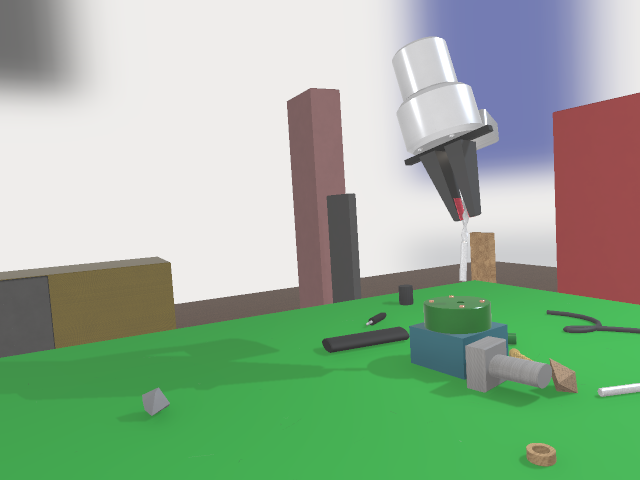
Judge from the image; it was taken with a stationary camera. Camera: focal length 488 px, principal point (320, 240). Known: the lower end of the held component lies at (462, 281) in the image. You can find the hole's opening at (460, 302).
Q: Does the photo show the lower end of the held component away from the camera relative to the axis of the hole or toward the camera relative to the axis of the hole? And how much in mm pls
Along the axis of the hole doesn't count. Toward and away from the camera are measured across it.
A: Hard to tell from this view: somewhere between 3 mm toward and 16 mm away. I'd look again from closer, or from another side.
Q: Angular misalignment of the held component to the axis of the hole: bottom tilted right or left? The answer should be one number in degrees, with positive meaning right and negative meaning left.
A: -5
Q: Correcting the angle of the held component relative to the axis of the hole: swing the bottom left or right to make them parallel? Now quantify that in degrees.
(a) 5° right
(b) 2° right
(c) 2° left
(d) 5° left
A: a
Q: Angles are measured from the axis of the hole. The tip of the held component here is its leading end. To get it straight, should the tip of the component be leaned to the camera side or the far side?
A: Lean it 9° to the far side.
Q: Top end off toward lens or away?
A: away
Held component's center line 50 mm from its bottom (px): (464, 229)
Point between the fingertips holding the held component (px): (467, 218)
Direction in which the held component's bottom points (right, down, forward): [-0.06, 1.00, -0.05]
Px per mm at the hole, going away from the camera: 0.2
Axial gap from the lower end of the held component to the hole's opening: 20 mm
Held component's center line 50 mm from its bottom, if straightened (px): (460, 229)
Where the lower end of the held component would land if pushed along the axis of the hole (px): (463, 302)
